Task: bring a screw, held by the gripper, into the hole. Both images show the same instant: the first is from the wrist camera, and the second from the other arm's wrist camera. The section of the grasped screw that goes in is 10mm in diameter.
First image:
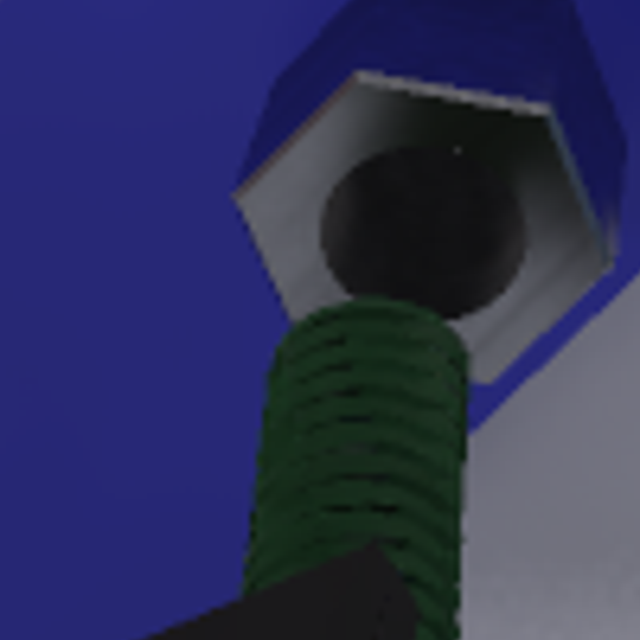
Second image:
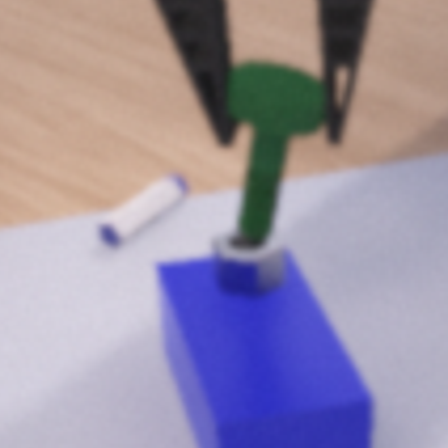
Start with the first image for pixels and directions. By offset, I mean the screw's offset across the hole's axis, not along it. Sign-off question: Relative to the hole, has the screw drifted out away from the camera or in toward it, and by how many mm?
Out away from the camera, 4 mm

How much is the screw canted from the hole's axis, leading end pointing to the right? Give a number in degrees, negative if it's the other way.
-7

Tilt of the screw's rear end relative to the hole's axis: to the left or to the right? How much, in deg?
7° right

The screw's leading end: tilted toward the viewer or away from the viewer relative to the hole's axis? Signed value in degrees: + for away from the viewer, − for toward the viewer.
-9

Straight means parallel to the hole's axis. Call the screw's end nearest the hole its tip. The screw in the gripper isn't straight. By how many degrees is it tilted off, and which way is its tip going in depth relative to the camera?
9°, tip toward the camera

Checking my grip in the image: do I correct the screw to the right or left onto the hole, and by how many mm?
Right, 1 mm

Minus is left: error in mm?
-1 mm
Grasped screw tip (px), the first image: (371, 363)
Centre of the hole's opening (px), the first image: (423, 235)
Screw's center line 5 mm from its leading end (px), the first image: (363, 447)
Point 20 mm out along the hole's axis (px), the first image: (357, 519)
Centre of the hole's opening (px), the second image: (247, 242)
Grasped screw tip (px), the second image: (254, 230)
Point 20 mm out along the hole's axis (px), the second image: (244, 169)
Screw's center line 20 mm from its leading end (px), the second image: (267, 158)
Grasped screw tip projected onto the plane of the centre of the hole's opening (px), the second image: (255, 248)
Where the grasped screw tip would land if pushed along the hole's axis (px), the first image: (387, 296)

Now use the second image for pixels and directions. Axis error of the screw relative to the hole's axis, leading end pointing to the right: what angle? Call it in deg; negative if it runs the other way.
-11

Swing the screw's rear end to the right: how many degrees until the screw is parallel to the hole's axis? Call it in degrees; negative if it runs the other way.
-11
